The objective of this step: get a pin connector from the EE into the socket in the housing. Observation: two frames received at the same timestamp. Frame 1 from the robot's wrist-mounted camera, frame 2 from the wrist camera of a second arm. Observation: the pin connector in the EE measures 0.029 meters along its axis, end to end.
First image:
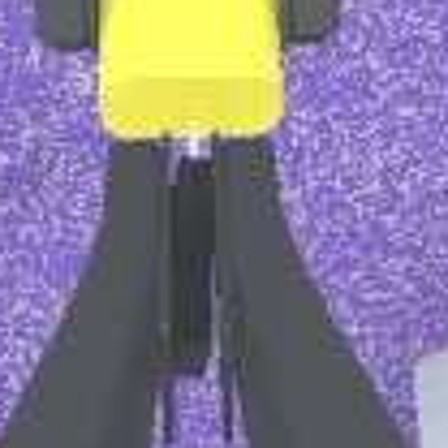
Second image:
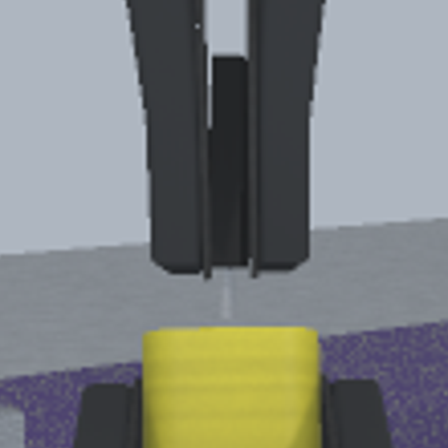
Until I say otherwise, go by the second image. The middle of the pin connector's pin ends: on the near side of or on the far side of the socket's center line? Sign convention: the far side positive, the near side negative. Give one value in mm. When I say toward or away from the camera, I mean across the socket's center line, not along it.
1
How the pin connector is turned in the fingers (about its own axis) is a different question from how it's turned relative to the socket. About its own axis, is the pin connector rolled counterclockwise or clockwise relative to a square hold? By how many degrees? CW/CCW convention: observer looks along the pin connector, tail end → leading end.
Hard to tell from this view: probably between 21 deg clockwise and 43 deg counterclockwise. I'd look again from closer, or from another side.
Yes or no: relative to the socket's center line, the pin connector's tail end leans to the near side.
yes
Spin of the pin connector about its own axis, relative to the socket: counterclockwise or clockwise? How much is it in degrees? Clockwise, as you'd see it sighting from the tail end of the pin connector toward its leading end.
Hard to tell from this view: probably between 42 deg clockwise and 22 deg counterclockwise. I'd look again from closer, or from another side.
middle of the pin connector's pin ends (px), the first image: (193, 131)
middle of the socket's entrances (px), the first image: (199, 106)
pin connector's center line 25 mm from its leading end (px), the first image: (191, 326)
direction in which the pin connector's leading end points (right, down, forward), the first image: [0.00, -0.79, 0.62]
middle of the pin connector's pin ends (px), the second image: (228, 319)
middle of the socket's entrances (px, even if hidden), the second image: (222, 337)
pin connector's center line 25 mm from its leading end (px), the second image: (231, 95)
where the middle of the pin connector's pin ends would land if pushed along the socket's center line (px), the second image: (228, 339)
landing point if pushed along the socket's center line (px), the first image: (192, 112)
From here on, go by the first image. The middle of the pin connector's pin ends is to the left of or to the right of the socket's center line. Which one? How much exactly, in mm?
left, 1 mm
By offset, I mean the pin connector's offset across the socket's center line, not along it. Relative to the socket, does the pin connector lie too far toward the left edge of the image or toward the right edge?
It lies too far toward the left edge.
